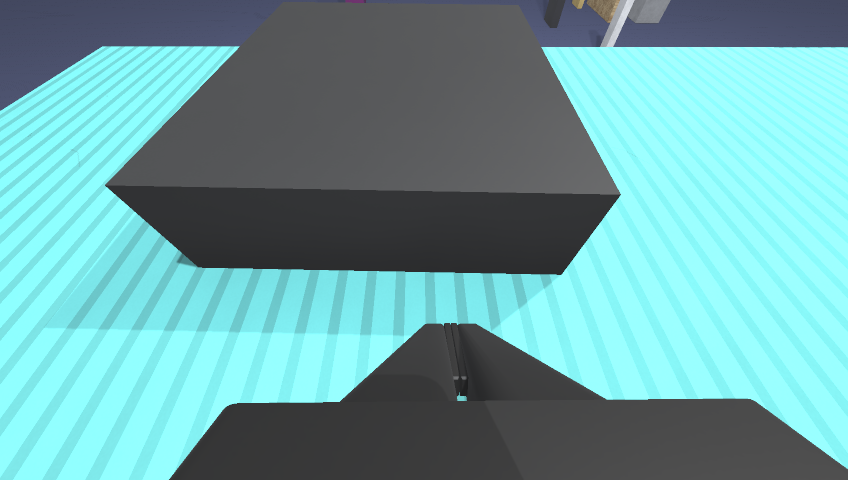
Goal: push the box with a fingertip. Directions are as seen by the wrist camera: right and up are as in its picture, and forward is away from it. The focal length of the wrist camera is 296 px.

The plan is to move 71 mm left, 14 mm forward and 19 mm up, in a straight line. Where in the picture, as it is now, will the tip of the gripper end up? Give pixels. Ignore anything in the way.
(265, 271)

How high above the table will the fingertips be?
14 mm

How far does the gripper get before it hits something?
All the way

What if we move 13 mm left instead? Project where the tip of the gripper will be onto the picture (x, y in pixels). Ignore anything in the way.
(413, 330)
